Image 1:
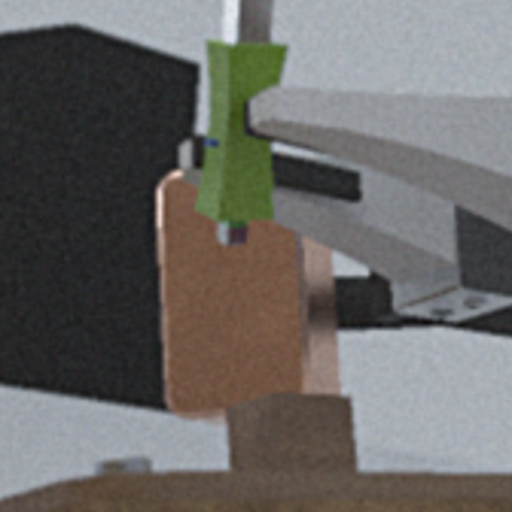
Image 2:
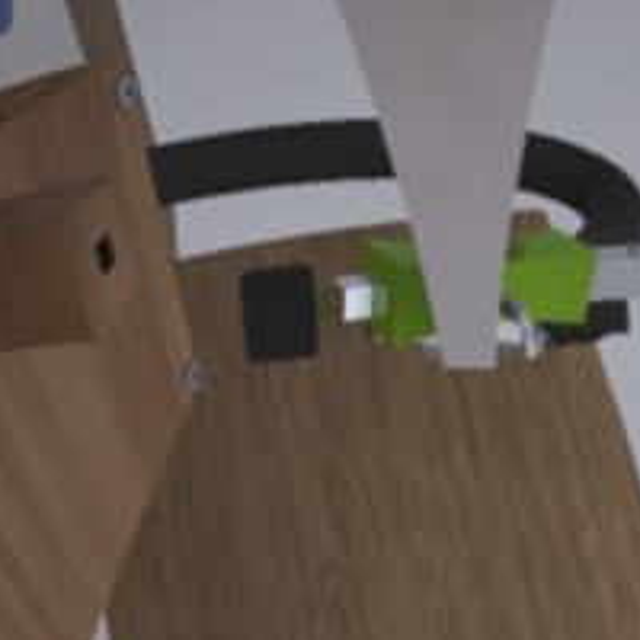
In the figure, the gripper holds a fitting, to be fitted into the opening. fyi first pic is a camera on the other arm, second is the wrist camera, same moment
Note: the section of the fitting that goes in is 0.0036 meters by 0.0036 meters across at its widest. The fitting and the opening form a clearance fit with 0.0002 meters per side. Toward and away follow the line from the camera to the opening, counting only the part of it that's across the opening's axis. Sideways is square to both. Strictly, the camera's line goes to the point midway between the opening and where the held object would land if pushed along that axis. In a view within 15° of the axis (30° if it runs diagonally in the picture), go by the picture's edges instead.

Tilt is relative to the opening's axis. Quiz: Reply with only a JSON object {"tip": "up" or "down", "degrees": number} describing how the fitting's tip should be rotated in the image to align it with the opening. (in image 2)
{"tip": "up", "degrees": 5.5}
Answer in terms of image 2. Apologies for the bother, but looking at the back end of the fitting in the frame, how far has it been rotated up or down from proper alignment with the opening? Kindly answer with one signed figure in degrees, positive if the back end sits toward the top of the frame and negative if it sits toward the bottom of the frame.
+5.5°
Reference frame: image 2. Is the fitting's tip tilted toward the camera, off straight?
Yes.
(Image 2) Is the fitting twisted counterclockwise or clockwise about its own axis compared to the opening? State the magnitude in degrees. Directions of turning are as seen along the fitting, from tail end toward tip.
Unclear from this view: probably between 20.0 degrees clockwise and 27.0 degrees counterclockwise. A closer look or another angle would help.
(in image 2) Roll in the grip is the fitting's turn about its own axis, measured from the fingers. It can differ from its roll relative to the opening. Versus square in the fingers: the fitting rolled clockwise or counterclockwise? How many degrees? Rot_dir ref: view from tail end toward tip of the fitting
Unclear from this view: probably between 43.0 degrees clockwise and 3.0 degrees counterclockwise. A closer look or another angle would help.
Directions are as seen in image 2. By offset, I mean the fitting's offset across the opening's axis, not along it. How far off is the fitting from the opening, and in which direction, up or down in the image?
7.0 mm down
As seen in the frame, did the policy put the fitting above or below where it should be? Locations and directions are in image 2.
Below
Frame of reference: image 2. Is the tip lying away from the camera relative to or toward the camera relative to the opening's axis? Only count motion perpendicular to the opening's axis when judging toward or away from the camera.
away
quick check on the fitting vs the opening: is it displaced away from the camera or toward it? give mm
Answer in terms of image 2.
away from the camera, 2.1 mm
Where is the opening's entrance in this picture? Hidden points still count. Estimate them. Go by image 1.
(287, 401)
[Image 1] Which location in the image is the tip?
(232, 242)
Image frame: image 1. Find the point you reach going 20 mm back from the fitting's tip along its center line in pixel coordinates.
(241, 117)
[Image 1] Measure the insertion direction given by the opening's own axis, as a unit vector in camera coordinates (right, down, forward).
[0.04, 0.98, -0.21]
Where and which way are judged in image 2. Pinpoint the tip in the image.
(339, 298)
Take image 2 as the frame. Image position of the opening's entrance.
(105, 254)
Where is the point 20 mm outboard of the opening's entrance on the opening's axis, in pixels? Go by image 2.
(276, 236)
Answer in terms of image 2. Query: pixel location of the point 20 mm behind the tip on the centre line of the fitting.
(495, 280)
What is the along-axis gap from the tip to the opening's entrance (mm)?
26.2 mm
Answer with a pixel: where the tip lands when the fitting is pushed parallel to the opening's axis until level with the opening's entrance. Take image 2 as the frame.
(117, 313)
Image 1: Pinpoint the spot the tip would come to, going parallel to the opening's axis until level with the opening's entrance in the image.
(243, 401)
